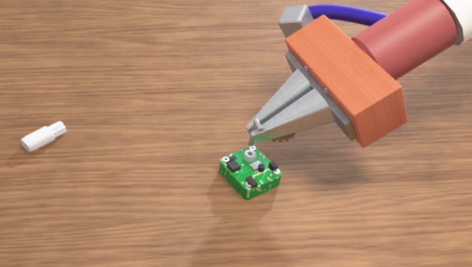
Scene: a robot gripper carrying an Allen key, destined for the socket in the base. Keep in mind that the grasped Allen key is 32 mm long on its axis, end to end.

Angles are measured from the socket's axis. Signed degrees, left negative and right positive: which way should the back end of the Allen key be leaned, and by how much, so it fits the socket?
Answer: -3°
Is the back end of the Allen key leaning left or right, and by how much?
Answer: Right, 3°
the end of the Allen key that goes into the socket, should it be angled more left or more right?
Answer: right
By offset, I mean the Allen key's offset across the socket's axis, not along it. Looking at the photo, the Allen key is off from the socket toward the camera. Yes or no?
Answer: Yes
